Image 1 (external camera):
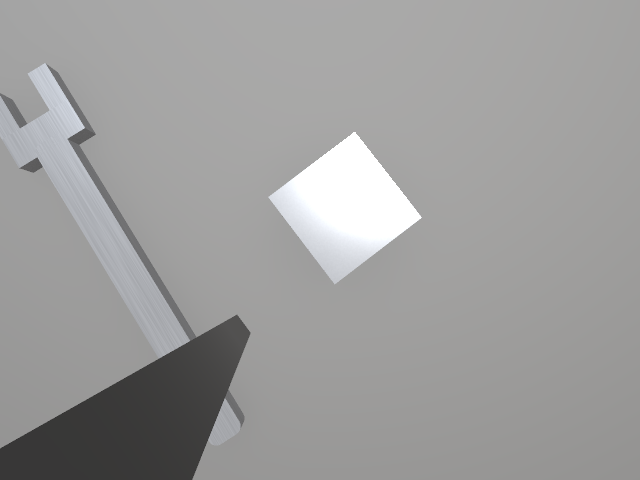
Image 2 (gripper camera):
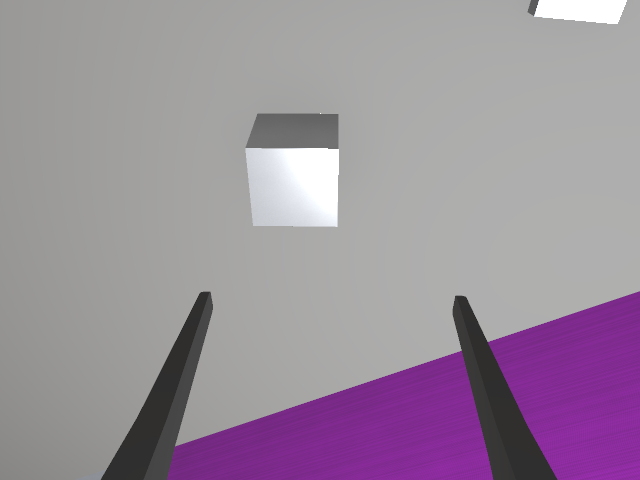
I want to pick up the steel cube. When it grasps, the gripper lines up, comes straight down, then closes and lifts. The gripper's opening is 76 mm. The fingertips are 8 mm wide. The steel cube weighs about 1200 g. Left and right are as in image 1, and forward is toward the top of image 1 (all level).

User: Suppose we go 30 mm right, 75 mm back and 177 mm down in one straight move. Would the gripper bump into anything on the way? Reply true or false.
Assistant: false
